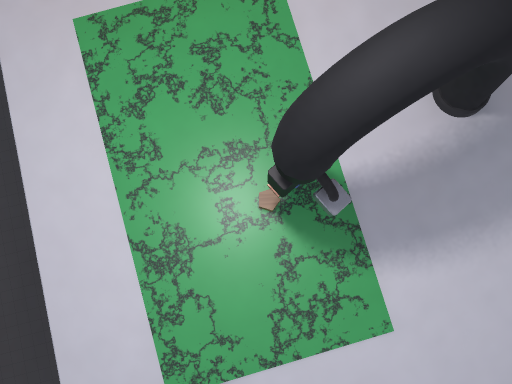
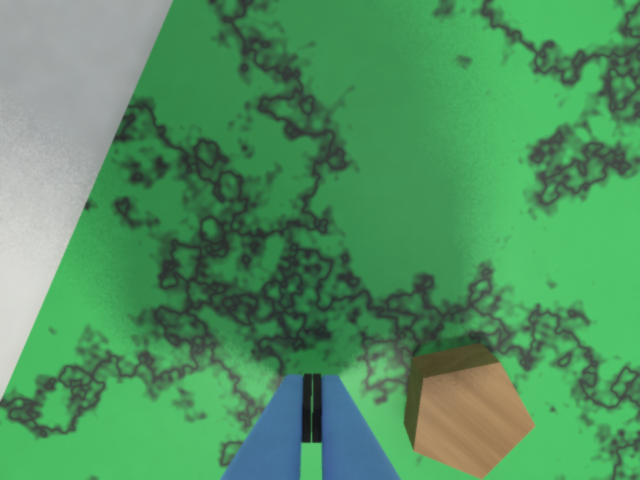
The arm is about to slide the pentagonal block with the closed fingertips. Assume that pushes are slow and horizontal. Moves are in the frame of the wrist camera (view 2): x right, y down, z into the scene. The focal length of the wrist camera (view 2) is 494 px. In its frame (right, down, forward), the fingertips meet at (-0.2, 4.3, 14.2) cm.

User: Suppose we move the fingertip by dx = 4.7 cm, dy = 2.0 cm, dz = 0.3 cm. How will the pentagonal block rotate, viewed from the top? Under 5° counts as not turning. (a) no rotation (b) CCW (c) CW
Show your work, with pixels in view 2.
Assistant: The push goes from (312, 388) to (472, 454).
In view 2, it goes mostly right.
The center of mass is at (462, 406). Projected to the push's height, it's at (465, 412).
The push's line passes below the center of mass.
Pushing right, below the center of mass, turns it counterclockwise.
Answer: b
